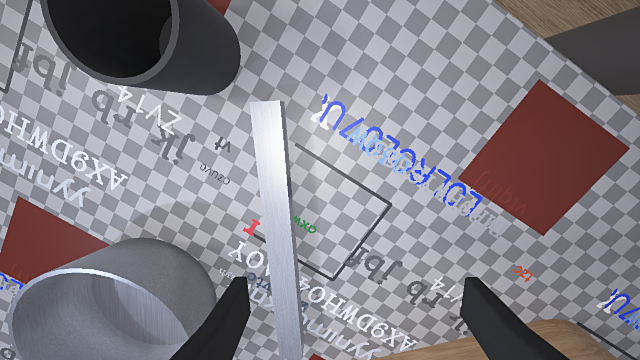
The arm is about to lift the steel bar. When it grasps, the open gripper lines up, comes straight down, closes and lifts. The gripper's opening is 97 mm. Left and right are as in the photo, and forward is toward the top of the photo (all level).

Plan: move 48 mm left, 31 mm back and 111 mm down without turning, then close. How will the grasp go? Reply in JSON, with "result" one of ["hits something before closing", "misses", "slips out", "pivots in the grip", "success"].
{"result": "success"}
